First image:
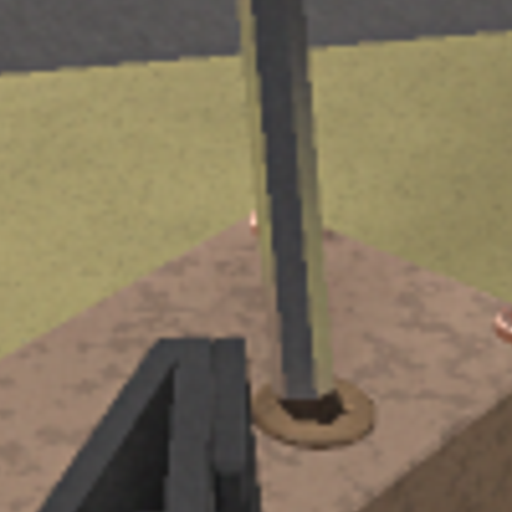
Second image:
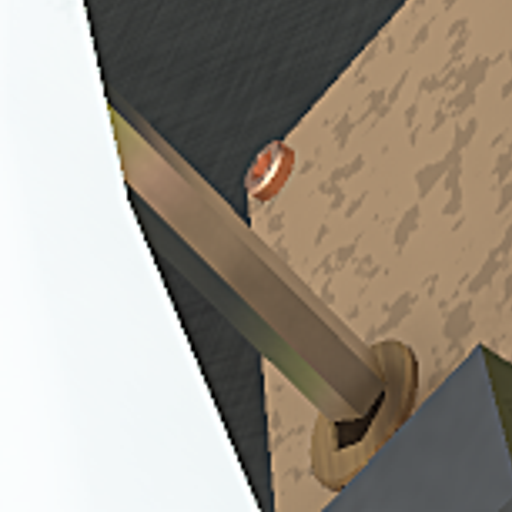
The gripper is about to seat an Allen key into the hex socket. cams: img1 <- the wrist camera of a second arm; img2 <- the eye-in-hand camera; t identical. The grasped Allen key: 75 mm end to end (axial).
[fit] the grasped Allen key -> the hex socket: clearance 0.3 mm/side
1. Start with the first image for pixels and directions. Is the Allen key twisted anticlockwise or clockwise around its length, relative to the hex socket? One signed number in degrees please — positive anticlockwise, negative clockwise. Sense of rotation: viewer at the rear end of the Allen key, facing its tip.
+1.0
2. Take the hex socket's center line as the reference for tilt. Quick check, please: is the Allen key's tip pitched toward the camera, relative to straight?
Yes
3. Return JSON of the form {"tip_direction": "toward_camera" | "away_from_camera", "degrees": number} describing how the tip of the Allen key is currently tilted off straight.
{"tip_direction": "toward_camera", "degrees": 14.4}
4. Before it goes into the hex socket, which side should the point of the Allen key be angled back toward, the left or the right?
It should be angled back toward the left.
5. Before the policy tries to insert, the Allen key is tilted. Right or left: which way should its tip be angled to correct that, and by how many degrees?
Left, 8.8 degrees
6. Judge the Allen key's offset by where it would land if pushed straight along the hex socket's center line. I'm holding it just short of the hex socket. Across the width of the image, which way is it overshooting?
To the left.
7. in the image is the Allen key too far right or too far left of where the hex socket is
too far left
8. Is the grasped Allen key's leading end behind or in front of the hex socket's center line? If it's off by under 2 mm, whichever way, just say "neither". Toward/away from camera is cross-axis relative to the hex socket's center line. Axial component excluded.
neither
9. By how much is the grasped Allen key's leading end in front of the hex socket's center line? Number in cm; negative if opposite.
-0.06
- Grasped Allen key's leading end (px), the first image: (303, 393)
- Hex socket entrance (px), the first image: (314, 405)
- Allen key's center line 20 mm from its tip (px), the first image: (288, 212)
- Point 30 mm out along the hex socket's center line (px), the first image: (334, 154)
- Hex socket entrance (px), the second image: (357, 410)
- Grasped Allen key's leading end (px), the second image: (357, 392)
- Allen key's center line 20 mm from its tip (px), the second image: (220, 255)
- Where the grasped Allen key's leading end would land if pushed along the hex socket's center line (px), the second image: (366, 398)
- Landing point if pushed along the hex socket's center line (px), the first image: (302, 401)
